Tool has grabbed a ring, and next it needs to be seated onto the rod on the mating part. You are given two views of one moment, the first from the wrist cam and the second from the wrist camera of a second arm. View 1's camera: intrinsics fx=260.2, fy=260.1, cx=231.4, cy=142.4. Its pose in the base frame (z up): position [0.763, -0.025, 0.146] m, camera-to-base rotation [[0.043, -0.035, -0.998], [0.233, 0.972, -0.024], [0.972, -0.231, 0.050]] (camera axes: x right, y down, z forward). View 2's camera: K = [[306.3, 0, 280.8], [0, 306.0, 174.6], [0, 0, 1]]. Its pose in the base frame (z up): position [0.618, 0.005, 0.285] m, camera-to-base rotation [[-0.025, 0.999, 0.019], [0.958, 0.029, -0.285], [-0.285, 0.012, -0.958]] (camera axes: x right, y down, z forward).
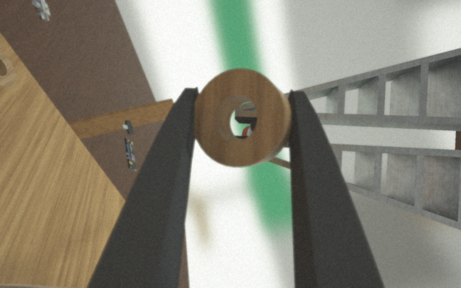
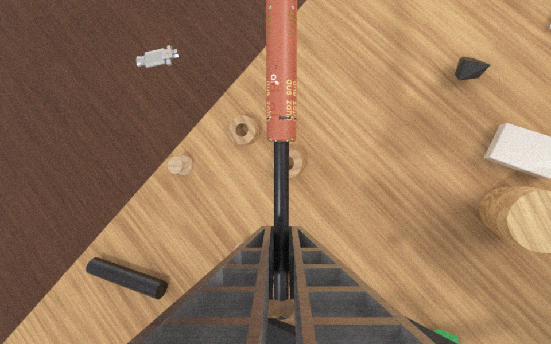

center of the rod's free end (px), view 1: [259, 126]
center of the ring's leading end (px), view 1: [249, 121]
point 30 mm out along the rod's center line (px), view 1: [267, 116]
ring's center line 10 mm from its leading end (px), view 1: [237, 118]
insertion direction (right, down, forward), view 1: [0.04, 0.02, 1.00]
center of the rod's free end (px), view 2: [281, 297]
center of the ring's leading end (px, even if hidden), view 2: [279, 307]
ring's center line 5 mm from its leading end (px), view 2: [279, 315]
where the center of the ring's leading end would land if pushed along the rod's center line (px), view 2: [279, 293]
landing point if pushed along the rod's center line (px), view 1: [248, 123]

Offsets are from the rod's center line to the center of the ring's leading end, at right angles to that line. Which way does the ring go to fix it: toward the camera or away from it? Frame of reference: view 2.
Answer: Toward the camera, 3.7 mm.

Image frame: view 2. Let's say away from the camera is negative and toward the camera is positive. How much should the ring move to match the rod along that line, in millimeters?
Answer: +3.7 mm

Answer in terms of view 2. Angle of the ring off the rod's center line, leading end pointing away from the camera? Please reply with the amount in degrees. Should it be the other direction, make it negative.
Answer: -21

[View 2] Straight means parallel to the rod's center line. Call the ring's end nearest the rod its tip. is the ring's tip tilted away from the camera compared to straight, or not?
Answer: no
